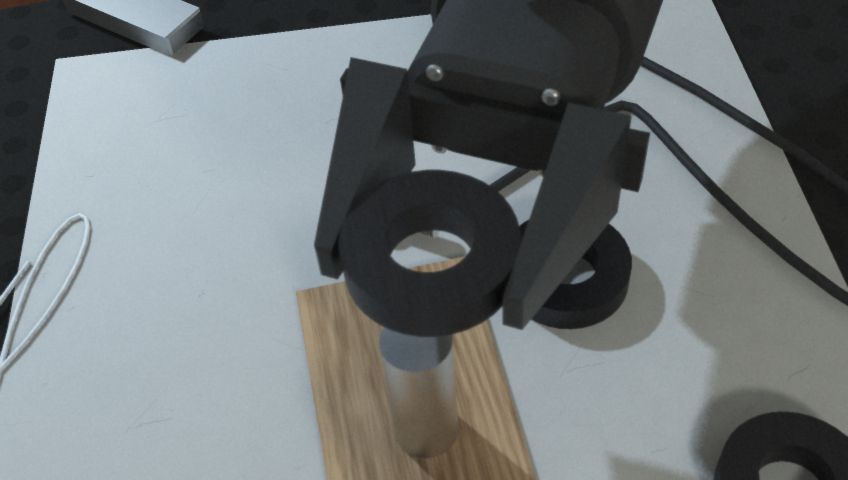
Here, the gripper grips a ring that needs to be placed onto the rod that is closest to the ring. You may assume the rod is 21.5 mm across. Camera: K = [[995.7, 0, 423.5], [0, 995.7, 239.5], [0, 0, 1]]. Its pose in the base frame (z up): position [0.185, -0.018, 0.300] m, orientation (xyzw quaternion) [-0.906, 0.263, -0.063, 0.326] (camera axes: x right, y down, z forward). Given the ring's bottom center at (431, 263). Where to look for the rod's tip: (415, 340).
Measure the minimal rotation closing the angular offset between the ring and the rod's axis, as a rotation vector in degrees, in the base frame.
[0, 0, 0]
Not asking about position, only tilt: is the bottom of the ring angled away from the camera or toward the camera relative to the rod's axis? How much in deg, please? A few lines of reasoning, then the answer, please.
Bottom at (431, 263)
10 mm back along its center line: (429, 240)
If it were straight, that would be at (429, 240)
The difference has a component of 0.0 px away from the camera
At about 3.06 px/mm, that's 0.0 / 3.06 = 0.0 mm
Its top leans asin(0.0 / 10) = 0° that way
So: 0°
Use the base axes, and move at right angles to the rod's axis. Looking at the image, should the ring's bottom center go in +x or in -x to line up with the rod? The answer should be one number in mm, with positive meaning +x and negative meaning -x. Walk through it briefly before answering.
Move right ≈ -6.4 mm, along [0.90, -0.45, 0.00]
Move away from the camera ≈ -0.4 mm, along [0.45, 0.90, 0.00]
x: -6.4 × 0.9 + -0.4 × 0.45 = -5.9 mm
So: -5.9
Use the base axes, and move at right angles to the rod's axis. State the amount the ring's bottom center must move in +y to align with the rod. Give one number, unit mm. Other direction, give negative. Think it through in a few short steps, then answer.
Move right ≈ -6.4 mm, along [0.90, -0.45, 0.00]
Move away from the camera ≈ -0.4 mm, along [0.45, 0.90, 0.00]
y: -6.4 × -0.45 + -0.4 × 0.9 = 2.5 mm
So: +2.5
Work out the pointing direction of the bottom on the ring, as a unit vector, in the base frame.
[0.00, 0.00, -1.00]
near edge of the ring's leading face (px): (439, 337)
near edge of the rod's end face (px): (418, 371)
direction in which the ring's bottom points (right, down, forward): [0.06, 0.62, 0.78]
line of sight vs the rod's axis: 33°
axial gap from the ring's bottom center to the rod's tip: 35.1 mm
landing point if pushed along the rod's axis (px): (437, 336)
